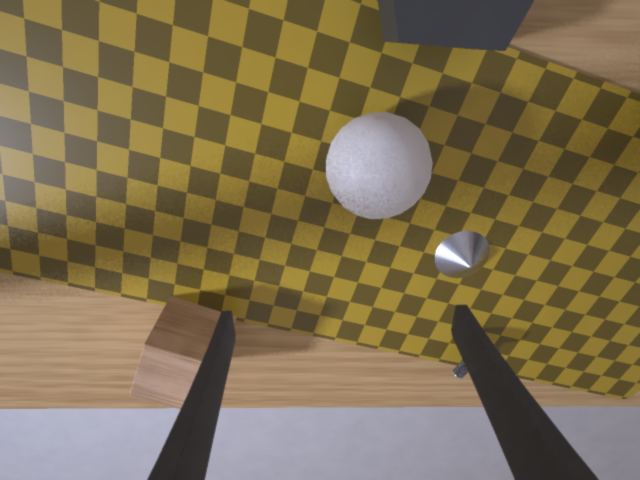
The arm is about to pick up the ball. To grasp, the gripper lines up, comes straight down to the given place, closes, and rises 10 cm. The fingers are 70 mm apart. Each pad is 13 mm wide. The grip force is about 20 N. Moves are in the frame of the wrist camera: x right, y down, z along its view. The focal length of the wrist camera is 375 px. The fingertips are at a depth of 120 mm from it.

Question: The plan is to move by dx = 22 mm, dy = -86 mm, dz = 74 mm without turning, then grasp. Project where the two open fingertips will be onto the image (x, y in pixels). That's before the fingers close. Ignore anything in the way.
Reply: [310, 123] and [445, 121]

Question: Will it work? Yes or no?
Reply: No
